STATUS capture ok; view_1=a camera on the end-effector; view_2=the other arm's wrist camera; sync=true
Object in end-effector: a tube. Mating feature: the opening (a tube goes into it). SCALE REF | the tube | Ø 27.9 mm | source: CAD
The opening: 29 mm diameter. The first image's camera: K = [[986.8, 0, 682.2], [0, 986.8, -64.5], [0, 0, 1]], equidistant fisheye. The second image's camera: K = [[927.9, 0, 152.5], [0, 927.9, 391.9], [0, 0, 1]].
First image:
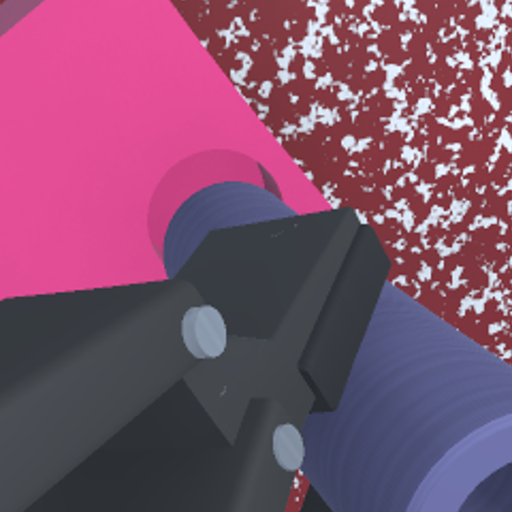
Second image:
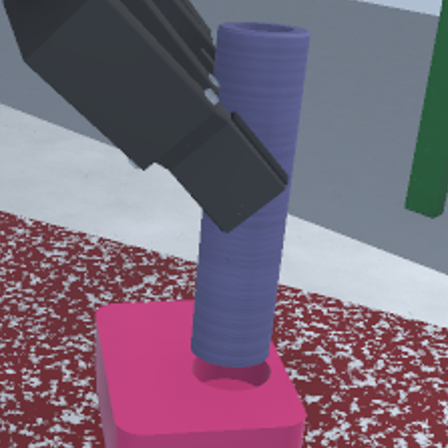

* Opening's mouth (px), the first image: (217, 219)
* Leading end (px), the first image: (232, 252)
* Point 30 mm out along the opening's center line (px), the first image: (262, 276)
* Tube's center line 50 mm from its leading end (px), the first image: (321, 345)
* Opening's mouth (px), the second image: (230, 369)
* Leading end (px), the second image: (229, 349)
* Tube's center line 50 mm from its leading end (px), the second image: (244, 212)
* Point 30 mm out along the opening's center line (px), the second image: (237, 294)
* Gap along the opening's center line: 10 mm
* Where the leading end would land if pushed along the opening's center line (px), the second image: (227, 373)
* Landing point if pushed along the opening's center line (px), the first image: (219, 234)
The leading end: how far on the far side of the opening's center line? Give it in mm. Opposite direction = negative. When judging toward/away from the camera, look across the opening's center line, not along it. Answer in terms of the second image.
-3
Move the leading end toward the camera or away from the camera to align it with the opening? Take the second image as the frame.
Away
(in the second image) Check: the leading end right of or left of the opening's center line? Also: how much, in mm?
Left, 1 mm
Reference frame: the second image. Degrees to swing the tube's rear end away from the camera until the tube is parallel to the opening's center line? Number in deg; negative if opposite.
-5
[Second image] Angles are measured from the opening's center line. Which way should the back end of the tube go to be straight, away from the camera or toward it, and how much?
Toward the camera, 5 degrees.
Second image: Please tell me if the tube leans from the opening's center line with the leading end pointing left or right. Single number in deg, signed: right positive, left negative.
-1
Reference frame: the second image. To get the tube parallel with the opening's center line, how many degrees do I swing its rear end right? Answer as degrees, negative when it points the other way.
-1
